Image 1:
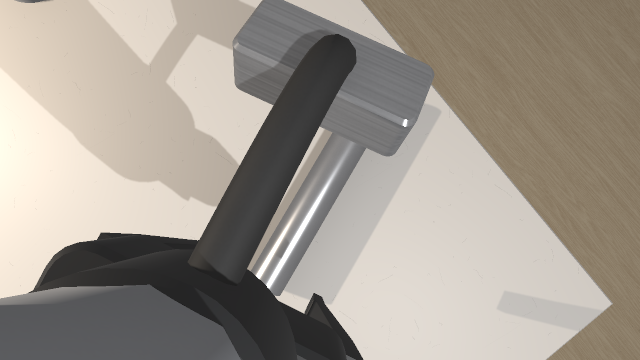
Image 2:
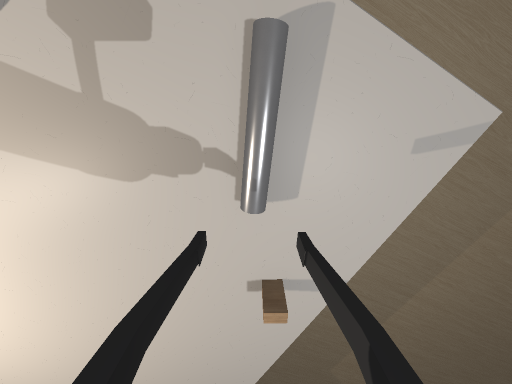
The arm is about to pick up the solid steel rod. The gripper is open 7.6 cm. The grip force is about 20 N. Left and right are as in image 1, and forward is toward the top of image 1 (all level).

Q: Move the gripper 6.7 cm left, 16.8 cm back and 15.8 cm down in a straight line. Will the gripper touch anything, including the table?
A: Yes
